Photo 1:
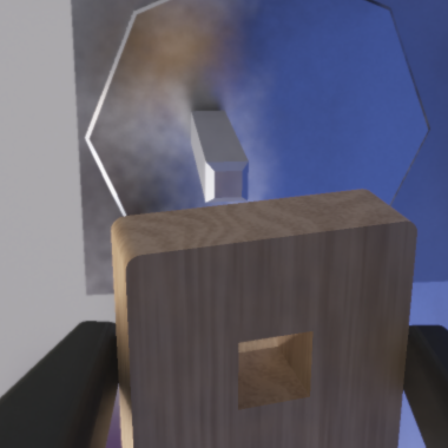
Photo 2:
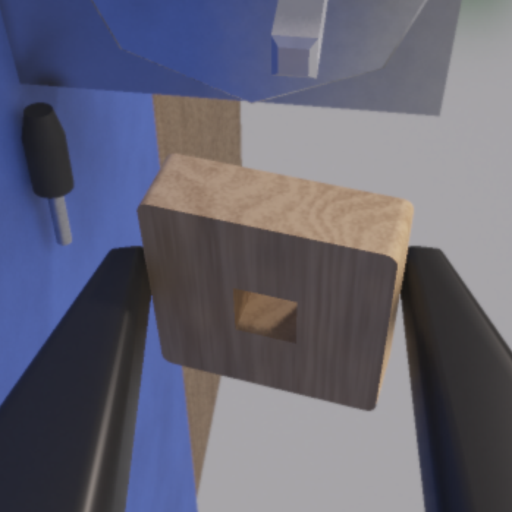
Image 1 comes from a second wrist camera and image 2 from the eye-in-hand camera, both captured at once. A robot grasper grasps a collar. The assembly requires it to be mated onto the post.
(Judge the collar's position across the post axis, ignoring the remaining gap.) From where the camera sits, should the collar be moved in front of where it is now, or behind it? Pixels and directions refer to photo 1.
behind

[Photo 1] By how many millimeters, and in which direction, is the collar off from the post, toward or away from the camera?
1.1 mm toward the camera

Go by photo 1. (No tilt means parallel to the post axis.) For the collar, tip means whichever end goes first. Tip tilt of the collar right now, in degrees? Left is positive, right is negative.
+10°

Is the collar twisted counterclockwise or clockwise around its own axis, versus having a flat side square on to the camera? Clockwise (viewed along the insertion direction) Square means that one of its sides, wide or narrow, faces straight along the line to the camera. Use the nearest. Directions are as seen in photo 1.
clockwise

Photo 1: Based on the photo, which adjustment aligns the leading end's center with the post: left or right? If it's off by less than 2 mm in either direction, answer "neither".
right

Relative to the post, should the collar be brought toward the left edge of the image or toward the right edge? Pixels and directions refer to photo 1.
It should be brought toward the right edge.
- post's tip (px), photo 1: (228, 184)
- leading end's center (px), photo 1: (245, 321)
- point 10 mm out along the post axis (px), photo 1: (235, 206)
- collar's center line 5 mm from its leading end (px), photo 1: (260, 346)
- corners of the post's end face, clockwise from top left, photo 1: (214, 171), (242, 170), (241, 197), (213, 198)
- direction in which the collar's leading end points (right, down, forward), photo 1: [-0.24, -0.28, 0.93]
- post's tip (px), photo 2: (293, 61)
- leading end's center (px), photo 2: (286, 262)
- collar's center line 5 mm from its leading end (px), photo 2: (275, 290)
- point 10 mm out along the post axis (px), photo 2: (286, 99)
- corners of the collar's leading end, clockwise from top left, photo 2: (165, 149), (416, 199), (389, 358), (186, 311)
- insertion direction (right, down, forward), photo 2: [0.11, -0.78, 0.62]
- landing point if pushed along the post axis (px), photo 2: (315, 64)
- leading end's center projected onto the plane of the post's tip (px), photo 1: (208, 184)
